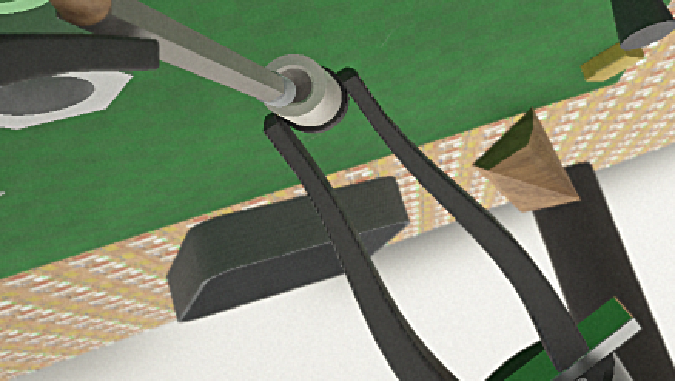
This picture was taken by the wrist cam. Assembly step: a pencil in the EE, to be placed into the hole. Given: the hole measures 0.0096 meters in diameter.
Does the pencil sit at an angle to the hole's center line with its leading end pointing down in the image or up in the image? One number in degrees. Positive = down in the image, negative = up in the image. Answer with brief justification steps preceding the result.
Leading end at [280, 92]
50 mm back along its center line: [211, 60]
If it were straight, that would be at [218, 53]
The difference has a component of 6.9 px down in the image
At about 4.88 px/mm, that's 6.9 / 4.88 = 1.4 mm
Its back end leans asin(1.4 / 50) = 2° that way, so its leading end points up in the image
So: -2
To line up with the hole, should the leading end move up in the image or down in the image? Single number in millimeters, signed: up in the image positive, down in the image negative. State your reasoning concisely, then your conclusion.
Leading end at [280, 92], hole at [292, 85]
Gap along the axis ≈ 5.4 mm
Pushed straight in, it lands at [285, 95]
Its miss has a component of 10.3 px down in the image
Scale that way ≈ 3.68 px/mm
Offset = 10.3 / 3.68 = 2.8 mm
So: 2.8
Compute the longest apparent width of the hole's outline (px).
38
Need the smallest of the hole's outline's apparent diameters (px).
34
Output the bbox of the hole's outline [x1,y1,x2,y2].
[273, 67, 311, 102]
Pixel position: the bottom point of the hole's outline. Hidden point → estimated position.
[291, 102]
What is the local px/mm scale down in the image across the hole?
3.7
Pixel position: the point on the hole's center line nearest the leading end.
[287, 81]
